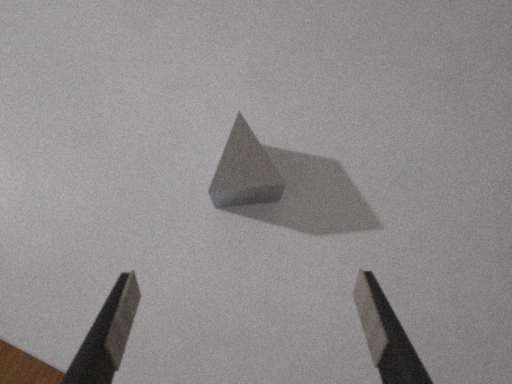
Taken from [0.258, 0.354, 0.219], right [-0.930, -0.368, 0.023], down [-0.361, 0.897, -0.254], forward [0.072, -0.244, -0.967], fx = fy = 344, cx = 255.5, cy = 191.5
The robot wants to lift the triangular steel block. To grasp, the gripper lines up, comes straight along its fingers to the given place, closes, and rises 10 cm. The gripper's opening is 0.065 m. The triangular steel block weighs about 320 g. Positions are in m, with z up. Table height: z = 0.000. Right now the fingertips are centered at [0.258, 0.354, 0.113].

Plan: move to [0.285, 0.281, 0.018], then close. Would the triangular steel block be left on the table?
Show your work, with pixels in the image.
Open fingertips: [199, 154] and [303, 154]
Their height above the table: 0.018 m
Way in: clear.
The fingers overlap it by 0.039 m from their tips.
Width at the pads: 0.039 m
Once gripped, the pads press on it head-on.
Weight: about 320 g
Center of mass: [244, 173]
The pads can hold that.
Answer: No

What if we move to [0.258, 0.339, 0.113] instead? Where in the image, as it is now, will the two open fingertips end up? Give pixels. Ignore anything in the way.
[159, 236] and [369, 235]
